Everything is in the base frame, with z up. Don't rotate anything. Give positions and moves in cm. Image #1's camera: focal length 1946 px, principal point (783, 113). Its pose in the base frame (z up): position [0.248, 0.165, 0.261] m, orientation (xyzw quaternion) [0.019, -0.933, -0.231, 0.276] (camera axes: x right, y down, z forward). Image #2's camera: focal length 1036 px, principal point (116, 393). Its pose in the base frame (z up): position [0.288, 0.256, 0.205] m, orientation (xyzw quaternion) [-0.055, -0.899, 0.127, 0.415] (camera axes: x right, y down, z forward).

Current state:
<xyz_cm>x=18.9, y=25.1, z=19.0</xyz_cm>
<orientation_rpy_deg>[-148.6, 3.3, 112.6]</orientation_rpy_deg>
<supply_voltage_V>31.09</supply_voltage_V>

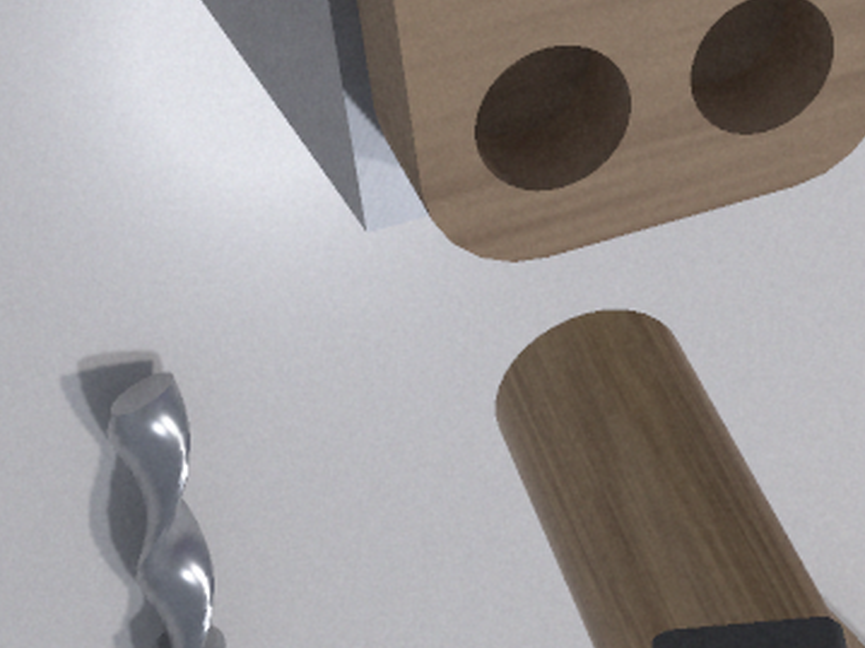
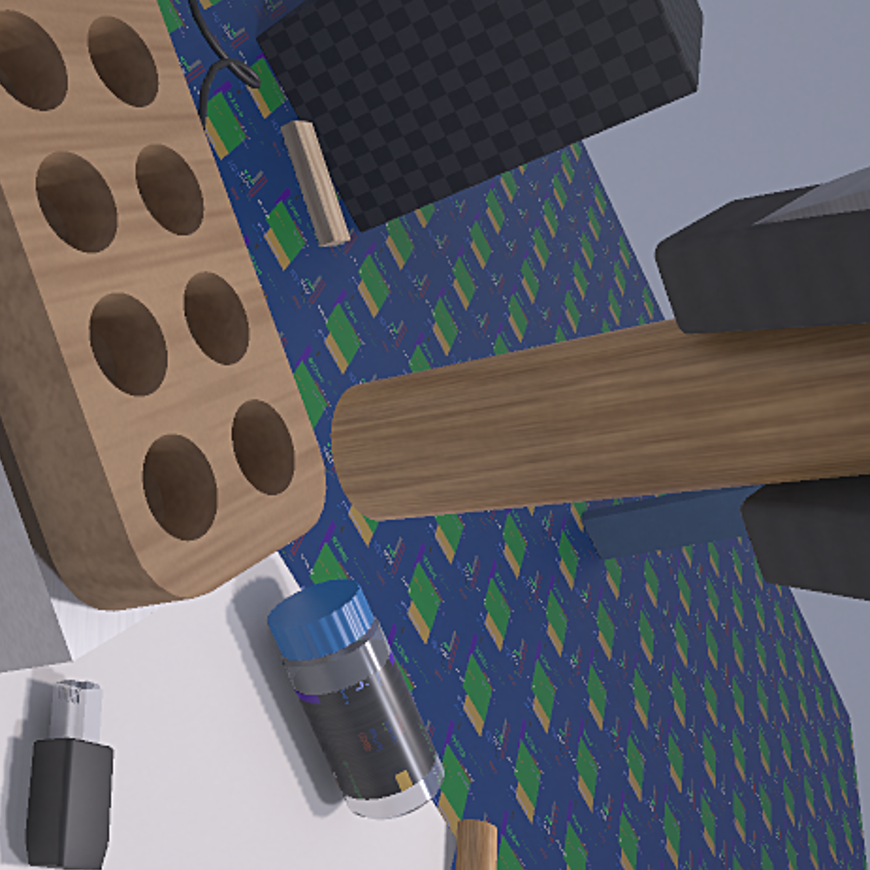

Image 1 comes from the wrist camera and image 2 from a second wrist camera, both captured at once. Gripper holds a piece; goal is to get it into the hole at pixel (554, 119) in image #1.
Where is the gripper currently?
x=18.9, y=25.1, z=19.0
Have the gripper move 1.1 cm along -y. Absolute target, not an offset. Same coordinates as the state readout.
x=18.9, y=24.0, z=19.0
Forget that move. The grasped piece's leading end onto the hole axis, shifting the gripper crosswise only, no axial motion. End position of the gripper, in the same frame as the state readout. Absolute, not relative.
x=17.9, y=24.8, z=19.1
